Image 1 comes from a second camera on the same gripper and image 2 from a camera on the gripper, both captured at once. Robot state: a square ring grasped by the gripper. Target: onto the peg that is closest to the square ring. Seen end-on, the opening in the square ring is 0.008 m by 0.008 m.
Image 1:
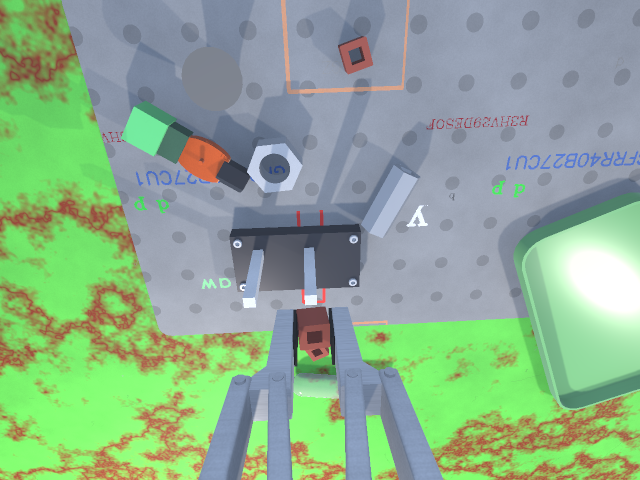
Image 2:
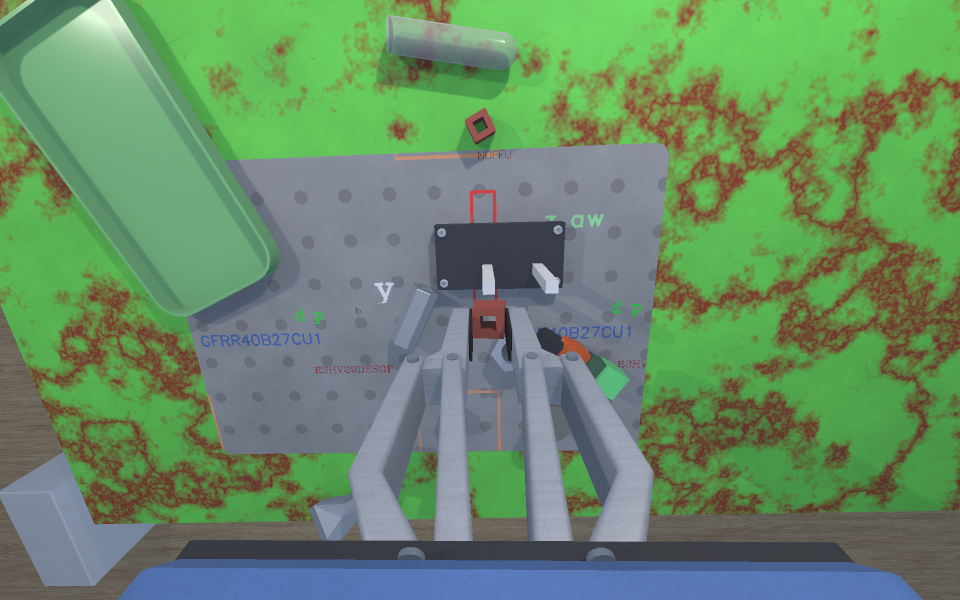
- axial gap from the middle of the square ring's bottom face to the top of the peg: 27 mm
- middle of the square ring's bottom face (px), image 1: [311, 319]

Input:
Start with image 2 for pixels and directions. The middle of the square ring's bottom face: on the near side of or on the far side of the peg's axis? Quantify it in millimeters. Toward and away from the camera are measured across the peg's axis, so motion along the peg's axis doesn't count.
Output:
7 mm to the far side

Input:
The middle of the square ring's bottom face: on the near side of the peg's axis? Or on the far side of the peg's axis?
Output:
far side
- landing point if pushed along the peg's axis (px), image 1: [310, 290]
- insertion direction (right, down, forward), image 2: [0.03, -0.28, 0.96]
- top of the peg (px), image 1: [310, 300]

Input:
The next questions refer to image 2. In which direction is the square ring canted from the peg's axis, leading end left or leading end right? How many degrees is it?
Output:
5.8° right

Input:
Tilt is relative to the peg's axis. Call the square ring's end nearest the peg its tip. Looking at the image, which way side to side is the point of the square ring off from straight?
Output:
Right
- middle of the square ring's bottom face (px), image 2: [490, 314]
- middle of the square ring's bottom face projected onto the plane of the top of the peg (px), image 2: [489, 300]

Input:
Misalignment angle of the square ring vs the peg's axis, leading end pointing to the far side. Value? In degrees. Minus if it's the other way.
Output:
-0.2

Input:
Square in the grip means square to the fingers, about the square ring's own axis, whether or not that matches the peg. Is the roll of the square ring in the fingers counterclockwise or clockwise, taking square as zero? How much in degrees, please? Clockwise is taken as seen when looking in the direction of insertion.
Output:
0.0°
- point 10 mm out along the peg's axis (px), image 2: [489, 292]
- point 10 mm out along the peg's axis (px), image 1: [311, 310]
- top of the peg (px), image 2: [488, 288]
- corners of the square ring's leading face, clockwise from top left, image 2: [475, 299], [505, 299], [505, 328], [475, 327]
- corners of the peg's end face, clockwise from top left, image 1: [304, 295], [316, 294], [317, 304], [305, 305]
